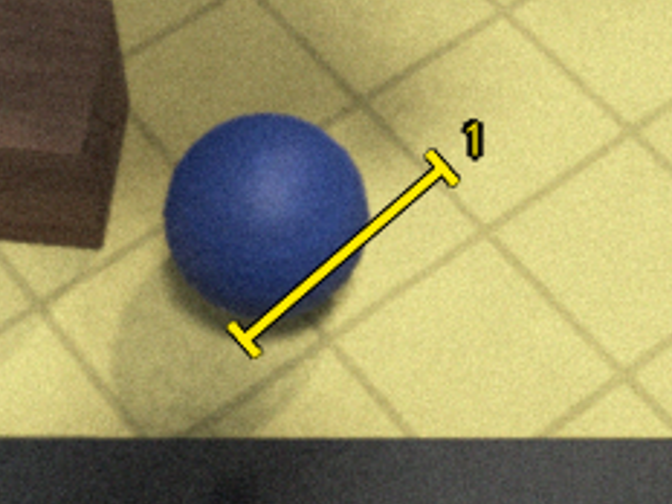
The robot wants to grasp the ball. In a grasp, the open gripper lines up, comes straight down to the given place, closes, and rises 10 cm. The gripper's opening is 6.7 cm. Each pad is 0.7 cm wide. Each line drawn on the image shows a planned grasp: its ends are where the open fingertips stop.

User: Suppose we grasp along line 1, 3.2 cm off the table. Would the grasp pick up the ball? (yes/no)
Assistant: no
